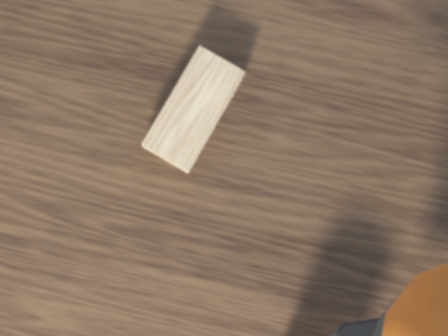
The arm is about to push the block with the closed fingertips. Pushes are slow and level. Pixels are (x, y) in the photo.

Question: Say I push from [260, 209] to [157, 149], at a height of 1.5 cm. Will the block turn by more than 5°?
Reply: Yes
